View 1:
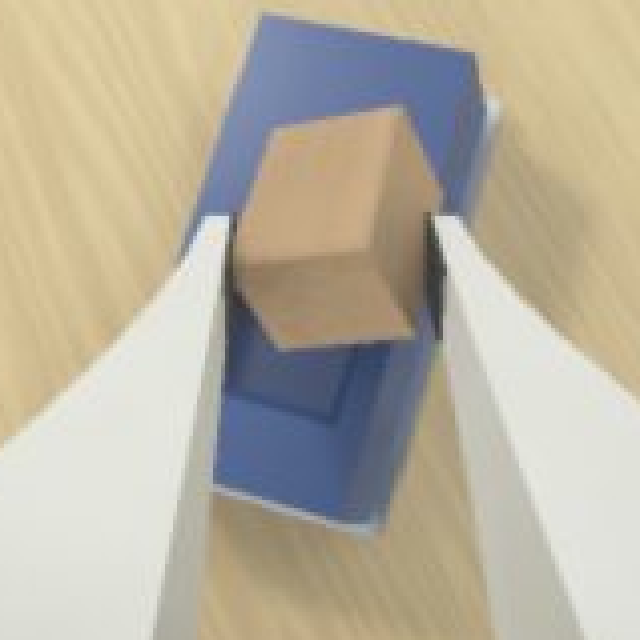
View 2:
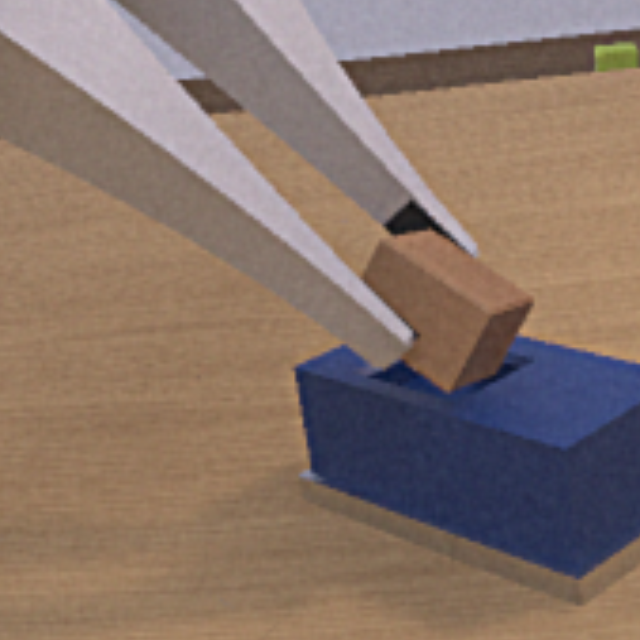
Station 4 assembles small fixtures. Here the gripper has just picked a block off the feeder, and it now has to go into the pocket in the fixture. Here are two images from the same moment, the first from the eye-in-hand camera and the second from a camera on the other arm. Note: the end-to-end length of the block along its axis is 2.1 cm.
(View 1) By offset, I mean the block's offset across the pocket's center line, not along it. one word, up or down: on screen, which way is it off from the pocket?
up
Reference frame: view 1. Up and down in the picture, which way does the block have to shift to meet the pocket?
Down
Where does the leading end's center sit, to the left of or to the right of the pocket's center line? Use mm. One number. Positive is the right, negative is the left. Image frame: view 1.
15
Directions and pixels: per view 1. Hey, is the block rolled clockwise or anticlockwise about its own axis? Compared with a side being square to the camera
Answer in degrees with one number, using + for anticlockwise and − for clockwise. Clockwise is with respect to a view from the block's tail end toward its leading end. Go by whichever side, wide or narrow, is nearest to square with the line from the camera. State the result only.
-31
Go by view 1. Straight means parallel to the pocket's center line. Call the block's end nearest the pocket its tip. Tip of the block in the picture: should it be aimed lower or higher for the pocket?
higher
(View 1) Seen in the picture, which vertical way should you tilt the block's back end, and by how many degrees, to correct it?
Down, 30°
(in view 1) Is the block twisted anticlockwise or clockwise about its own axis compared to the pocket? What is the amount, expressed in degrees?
Anticlockwise, 14°
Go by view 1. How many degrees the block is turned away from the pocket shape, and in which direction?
14° counterclockwise
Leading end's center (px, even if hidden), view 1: (365, 274)
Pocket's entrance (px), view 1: (290, 310)
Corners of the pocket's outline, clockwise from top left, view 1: (254, 211), (379, 241), (328, 413), (202, 377)
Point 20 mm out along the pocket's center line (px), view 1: (259, 285)
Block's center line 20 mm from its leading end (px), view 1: (316, 184)
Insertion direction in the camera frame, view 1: [0.22, 0.31, 0.92]
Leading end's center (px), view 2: (418, 348)
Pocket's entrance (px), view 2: (443, 366)
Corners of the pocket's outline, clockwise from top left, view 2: (362, 370), (431, 337), (525, 360), (456, 397)
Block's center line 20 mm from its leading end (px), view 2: (458, 271)
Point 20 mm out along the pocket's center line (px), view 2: (432, 284)
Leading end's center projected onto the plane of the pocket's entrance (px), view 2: (424, 393)
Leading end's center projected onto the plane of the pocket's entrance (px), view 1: (377, 288)
